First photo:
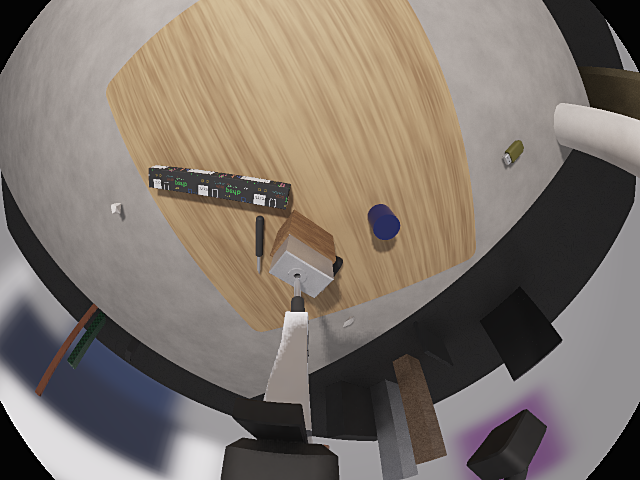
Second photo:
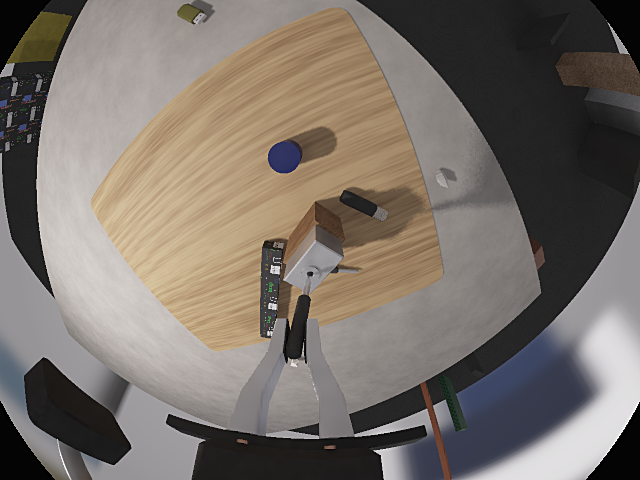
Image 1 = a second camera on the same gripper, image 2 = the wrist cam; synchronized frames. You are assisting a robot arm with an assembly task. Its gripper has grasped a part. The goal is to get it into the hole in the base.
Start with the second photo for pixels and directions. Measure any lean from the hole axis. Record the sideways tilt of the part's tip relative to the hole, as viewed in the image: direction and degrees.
Right, 5°

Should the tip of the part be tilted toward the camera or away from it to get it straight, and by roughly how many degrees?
Toward the camera, 5°

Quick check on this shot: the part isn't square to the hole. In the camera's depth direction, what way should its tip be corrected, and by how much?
Toward the camera, 5°
